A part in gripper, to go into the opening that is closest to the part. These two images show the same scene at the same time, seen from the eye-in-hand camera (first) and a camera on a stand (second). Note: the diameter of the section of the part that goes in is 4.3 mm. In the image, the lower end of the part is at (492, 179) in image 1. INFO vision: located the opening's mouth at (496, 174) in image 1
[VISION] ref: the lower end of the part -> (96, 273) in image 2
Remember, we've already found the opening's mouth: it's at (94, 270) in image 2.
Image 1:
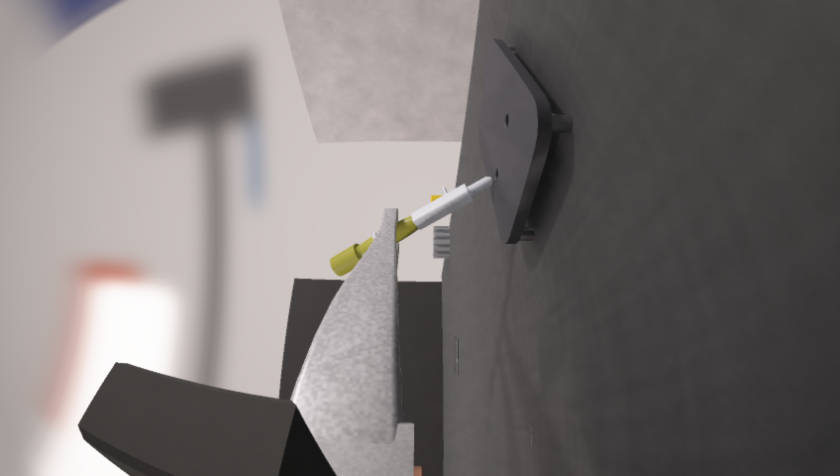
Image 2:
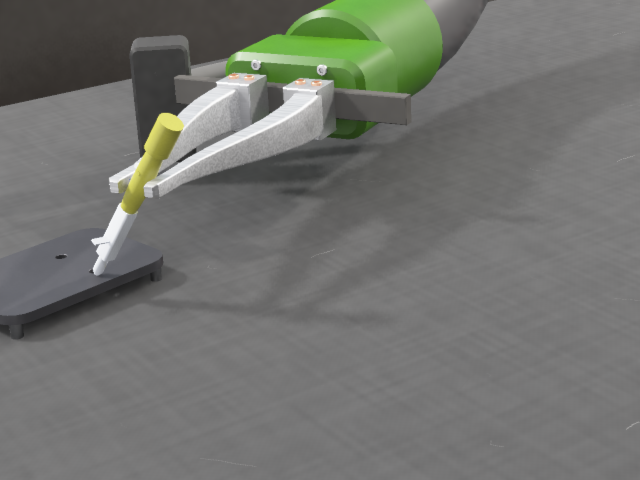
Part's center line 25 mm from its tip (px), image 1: (439, 208)
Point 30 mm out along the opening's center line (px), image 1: (419, 172)
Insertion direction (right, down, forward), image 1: [1.00, 0.01, 0.00]
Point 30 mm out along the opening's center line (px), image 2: (85, 201)
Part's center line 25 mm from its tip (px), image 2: (118, 229)
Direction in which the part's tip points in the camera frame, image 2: [-0.44, 0.70, 0.56]
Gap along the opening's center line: 0.8 mm
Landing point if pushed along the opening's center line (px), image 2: (96, 275)
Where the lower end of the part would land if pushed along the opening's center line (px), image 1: (493, 179)
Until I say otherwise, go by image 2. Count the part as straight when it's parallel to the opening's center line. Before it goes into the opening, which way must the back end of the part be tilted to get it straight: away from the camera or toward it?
The back end must be tilted 22° away from the camera.
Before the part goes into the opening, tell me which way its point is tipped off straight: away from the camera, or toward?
Away
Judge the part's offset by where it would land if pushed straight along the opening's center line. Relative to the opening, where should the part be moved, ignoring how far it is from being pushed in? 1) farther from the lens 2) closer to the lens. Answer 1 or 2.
1
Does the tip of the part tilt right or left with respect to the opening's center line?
Left
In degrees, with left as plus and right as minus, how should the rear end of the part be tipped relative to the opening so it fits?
+25°
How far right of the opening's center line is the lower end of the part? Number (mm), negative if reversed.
0.6
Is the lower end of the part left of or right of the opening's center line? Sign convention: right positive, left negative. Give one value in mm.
0.6
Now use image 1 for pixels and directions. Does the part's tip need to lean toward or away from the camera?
It needs to lean away from the camera.
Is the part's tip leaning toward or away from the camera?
It's leaning toward the camera.
